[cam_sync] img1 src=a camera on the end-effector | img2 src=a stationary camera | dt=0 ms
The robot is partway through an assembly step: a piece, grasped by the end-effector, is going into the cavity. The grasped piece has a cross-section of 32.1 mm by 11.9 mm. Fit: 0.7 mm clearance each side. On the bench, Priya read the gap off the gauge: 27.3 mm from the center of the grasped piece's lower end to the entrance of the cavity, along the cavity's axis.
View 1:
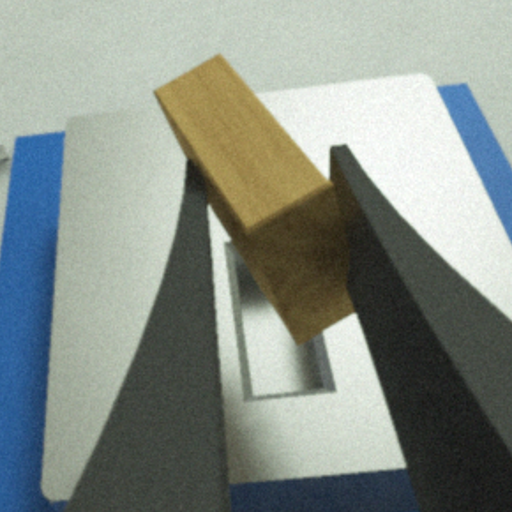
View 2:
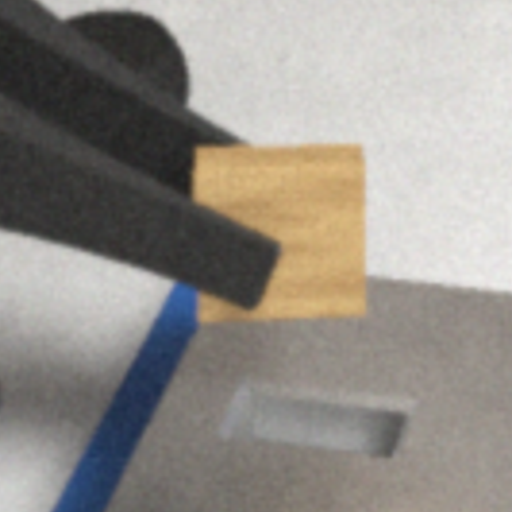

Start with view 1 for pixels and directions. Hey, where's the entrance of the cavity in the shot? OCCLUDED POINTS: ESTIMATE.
[274, 310]
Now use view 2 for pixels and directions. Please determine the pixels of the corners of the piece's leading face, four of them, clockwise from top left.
[200, 298], [359, 291], [363, 316], [200, 323]
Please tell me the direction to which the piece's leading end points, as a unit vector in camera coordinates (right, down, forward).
[-0.03, 0.94, 0.34]
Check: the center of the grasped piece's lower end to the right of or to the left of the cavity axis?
Left
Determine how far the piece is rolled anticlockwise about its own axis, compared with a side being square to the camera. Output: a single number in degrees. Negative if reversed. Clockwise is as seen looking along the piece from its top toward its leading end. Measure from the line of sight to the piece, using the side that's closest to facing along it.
2
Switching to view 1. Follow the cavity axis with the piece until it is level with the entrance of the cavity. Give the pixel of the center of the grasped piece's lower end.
[279, 334]
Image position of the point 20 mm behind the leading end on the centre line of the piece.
[251, 182]
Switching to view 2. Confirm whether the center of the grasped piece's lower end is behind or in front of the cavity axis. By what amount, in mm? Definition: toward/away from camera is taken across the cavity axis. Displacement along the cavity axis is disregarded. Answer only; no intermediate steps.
1.9 mm behind
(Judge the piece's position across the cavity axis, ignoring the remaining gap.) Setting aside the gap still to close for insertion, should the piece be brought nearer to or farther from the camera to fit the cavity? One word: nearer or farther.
nearer
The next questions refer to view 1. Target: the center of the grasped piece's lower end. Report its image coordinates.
[281, 255]
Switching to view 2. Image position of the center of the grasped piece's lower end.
[281, 307]
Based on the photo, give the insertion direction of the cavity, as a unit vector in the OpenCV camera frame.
[0.01, 0.84, 0.54]
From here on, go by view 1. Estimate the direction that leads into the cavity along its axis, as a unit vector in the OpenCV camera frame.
[0.11, 0.65, 0.76]
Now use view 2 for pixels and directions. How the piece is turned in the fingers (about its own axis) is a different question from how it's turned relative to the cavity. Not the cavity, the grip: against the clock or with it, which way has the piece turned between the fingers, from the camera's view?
against
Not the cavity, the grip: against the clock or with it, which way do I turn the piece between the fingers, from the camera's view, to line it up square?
with
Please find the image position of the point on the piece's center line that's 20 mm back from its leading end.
[280, 211]
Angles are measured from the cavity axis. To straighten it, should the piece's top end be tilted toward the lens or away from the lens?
Toward the lens, 13 degrees.
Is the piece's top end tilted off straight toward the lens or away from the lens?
Away from the lens, 13 degrees.
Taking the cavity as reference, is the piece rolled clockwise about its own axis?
No
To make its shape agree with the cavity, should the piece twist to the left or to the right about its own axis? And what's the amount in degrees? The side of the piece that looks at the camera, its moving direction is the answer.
19° left
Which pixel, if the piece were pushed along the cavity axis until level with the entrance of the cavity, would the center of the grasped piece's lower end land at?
[291, 413]
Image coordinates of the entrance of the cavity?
[319, 417]
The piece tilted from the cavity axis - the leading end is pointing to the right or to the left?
Left
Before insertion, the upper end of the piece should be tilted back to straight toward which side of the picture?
Left
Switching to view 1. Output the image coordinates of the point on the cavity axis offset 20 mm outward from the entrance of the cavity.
[275, 253]
